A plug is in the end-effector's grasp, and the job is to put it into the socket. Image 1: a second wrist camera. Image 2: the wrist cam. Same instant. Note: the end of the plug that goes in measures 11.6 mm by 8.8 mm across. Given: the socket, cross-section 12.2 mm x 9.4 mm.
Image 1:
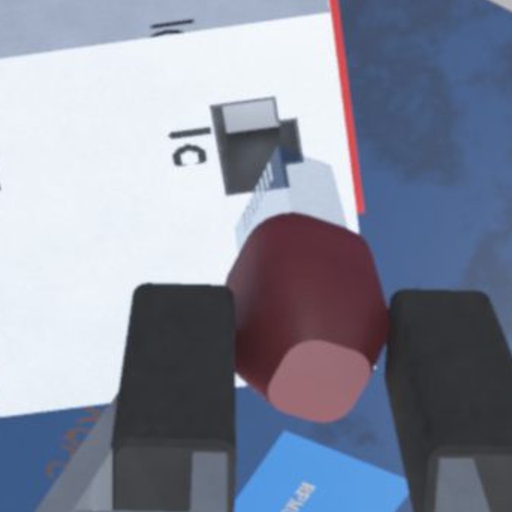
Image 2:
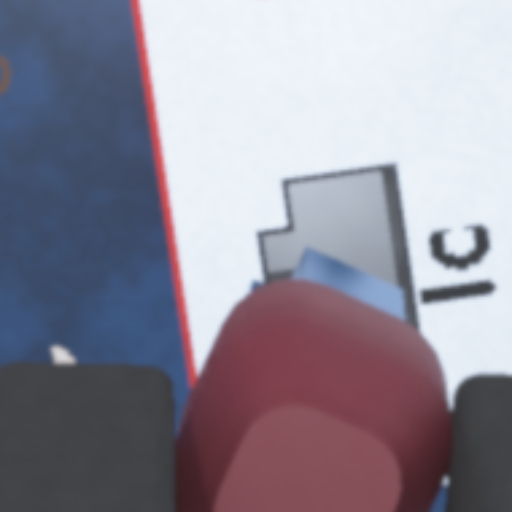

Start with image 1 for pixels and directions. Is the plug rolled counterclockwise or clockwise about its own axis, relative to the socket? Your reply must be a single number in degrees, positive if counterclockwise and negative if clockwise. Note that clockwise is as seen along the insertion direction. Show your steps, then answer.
Across its tip, its midline runs from (246, 183) to (317, 208)
Matched to the socket, that would run from (243, 202) to (321, 189)
So it's rolled about 33° clockwise
=> -33

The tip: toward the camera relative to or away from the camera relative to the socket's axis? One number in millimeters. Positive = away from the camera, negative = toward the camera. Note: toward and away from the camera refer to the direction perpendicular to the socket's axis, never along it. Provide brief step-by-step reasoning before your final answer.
Tip at (282, 196), socket at (250, 146)
Gap along the axis ≈ 15.2 mm
Pushed straight in, it lands at (276, 128)
Its miss has a component of 16.3 px toward the camera
Scale that way ≈ 7.16 px/mm
Offset = 16.3 / 7.16 = 2.3 mm
=> -2.3

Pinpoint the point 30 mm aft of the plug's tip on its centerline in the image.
(315, 363)

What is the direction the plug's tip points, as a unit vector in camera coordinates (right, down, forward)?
[-0.08, -0.47, 0.88]

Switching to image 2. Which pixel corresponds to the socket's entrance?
(352, 263)

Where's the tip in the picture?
(316, 349)

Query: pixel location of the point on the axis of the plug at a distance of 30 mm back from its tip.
(308, 483)

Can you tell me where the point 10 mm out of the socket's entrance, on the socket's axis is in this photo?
(361, 293)

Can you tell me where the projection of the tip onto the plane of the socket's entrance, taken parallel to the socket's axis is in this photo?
(305, 299)

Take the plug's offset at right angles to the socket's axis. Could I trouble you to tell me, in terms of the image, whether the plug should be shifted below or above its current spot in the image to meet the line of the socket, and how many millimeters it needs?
Above, 2.5 mm

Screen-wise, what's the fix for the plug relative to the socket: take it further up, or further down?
Take it further up on the screen.
